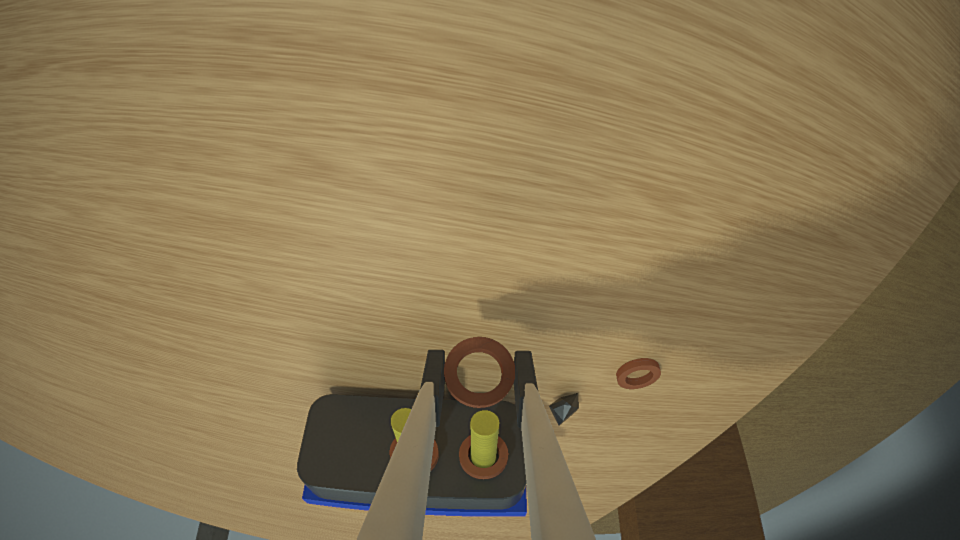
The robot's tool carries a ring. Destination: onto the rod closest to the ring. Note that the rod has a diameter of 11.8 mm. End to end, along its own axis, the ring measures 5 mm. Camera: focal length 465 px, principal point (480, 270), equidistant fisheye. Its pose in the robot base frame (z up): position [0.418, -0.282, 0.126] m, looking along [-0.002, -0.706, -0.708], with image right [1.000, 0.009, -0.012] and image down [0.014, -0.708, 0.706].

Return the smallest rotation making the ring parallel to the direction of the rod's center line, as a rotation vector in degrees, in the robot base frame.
[-19, 0, 4]
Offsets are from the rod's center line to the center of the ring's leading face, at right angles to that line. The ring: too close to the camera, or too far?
Too close
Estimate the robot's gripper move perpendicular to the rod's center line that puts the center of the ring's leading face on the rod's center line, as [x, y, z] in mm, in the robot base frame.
[2.7, 0.0, -2.5]
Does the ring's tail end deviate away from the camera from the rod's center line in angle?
no
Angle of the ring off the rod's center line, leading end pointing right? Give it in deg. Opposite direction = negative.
-4
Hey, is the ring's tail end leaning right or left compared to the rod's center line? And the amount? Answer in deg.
right, 4 degrees
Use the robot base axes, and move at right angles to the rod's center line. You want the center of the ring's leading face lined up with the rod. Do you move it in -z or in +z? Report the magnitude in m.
-z, 0.0025 m
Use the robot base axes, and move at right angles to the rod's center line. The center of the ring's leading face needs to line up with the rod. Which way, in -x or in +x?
+x
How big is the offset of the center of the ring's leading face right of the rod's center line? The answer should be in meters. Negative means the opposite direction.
-0.0027
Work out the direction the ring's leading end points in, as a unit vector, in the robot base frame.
[-0.06, -0.94, -0.33]
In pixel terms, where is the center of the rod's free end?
(484, 422)
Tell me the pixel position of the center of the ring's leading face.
(479, 373)
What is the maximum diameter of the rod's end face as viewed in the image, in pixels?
29 px
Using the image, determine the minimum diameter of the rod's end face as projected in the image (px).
25 px
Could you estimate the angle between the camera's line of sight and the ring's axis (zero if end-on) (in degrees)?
14 degrees
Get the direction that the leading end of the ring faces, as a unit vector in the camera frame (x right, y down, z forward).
[-0.07, 0.44, 0.90]
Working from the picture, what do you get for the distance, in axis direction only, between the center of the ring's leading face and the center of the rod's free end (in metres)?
0.0424 m
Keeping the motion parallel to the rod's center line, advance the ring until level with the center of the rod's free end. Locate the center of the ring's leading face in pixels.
(478, 428)
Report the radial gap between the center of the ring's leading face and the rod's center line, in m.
0.0037 m
